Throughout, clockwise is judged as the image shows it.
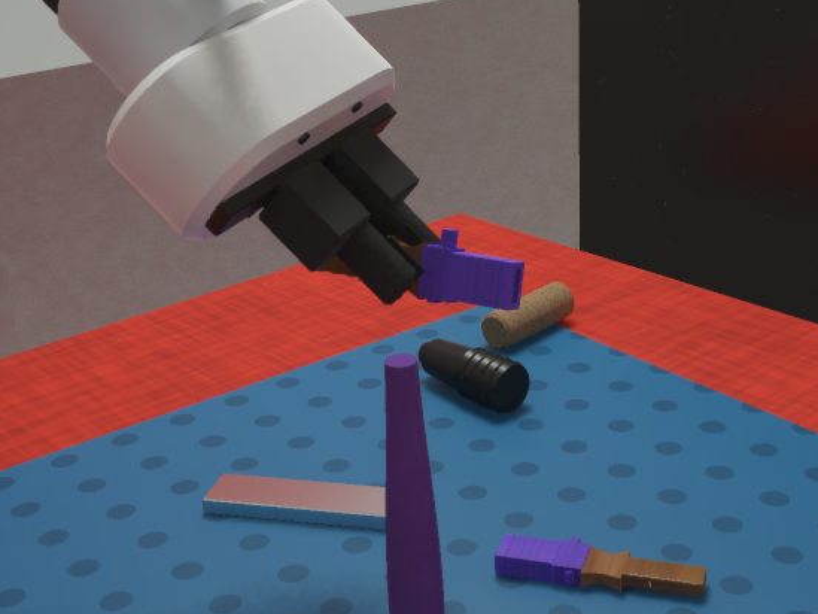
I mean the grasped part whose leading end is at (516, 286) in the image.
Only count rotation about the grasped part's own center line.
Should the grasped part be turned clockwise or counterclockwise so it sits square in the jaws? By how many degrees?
counterclockwise, 23 deg
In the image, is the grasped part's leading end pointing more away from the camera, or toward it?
toward
